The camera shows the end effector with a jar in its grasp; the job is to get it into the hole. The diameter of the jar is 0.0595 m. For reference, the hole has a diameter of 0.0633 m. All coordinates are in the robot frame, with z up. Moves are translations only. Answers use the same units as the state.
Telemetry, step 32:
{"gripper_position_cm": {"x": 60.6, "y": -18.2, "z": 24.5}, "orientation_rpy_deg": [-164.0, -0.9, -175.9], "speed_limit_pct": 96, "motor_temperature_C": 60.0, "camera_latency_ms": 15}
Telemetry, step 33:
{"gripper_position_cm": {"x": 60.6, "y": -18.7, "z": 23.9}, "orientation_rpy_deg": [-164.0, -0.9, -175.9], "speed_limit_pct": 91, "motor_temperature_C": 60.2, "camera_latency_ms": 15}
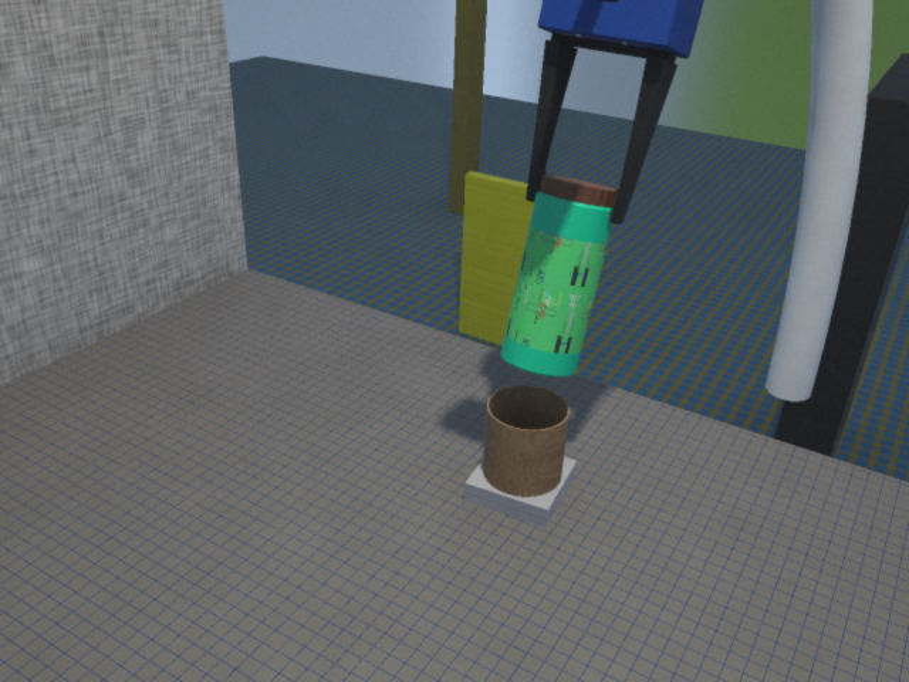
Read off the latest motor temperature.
60.2 C
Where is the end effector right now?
{"x": 60.6, "y": -18.7, "z": 23.9}
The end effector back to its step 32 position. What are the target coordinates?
{"x": 60.6, "y": -18.2, "z": 24.5}
